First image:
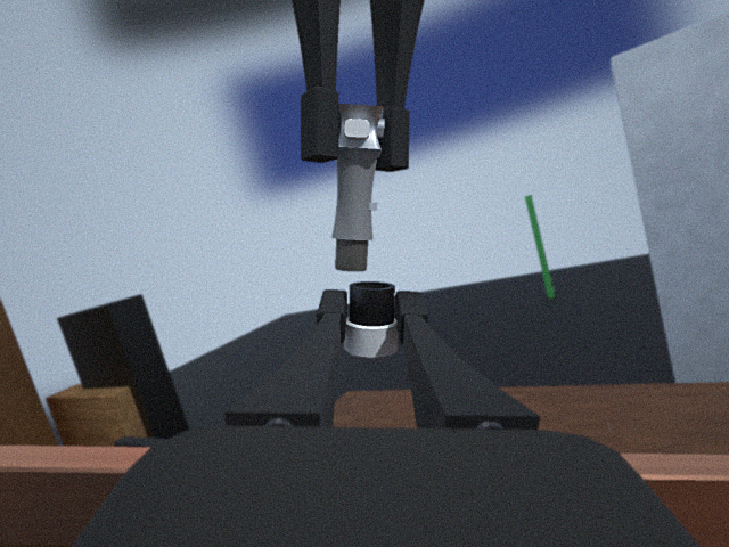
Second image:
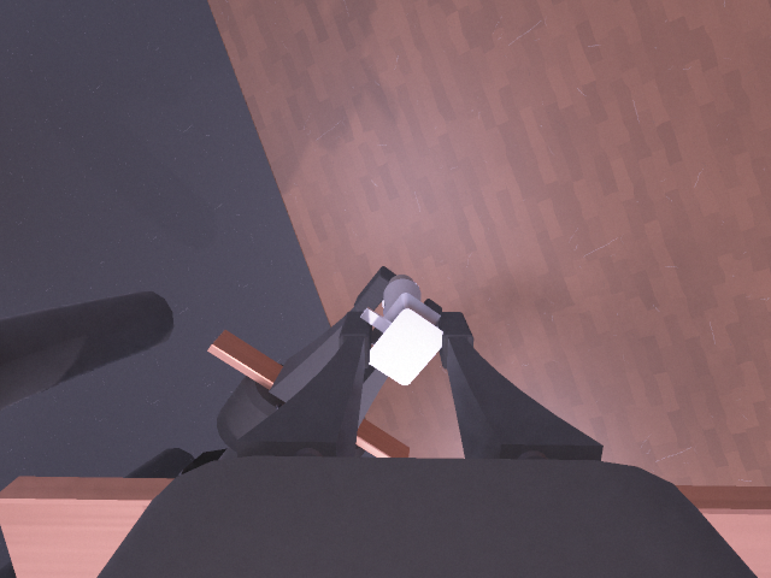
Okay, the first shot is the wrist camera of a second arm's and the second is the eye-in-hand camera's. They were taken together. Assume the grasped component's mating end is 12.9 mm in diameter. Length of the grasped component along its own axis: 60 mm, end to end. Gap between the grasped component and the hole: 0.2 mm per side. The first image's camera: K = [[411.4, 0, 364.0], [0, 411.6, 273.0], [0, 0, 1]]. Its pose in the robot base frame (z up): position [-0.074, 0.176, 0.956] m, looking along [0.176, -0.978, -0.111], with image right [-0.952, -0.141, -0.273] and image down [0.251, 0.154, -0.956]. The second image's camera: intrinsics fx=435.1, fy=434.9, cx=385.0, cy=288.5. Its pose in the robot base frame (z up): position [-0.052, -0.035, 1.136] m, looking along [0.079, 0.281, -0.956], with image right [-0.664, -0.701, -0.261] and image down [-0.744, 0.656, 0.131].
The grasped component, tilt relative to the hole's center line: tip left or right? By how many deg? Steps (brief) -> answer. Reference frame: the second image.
Tip at (401, 287)
50 mm back along its center line: (405, 334)
If it were straight, that would be at (398, 334)
The difference has a component of 6.4 px right
At about 2.81 px/mm, that's 6.4 / 2.81 = 2.3 mm
Its back end leans asin(2.3 / 50) = 3° that way, so its tip points left
So: Left, 3°

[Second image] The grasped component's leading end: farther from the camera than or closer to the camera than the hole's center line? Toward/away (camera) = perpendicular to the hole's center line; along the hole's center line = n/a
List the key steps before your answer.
The second image: tip at (401, 287), hole at (400, 312)
The first image: tip at (350, 269), hole at (372, 285)
Let g be the gap along the axis, d the offset away from the second image's camera, and s the offset to the right in the second image
s ≈ -0.4 mm
In the second image it looks -11.8 mm out along the axis: 0.39 g + 0.92 d = -11.8
In the first image it looks 6.0 mm out along the axis: 0.98 g - 0.15 d + 0.11 s = 6.0
Solving: g = 3.9 mm, d = -14.5 mm
So: Closer

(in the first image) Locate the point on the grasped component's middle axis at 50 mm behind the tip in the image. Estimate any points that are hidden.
(357, 140)

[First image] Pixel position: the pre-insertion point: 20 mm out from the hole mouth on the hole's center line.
(373, 231)

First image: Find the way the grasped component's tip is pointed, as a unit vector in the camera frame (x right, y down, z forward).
[-0.05, 0.99, 0.13]

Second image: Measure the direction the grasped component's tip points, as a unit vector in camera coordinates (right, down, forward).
[0.01, -0.34, 0.94]

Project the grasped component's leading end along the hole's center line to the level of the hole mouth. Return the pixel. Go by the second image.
(401, 284)

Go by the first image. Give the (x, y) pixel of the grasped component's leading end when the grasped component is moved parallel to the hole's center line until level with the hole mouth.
(350, 279)
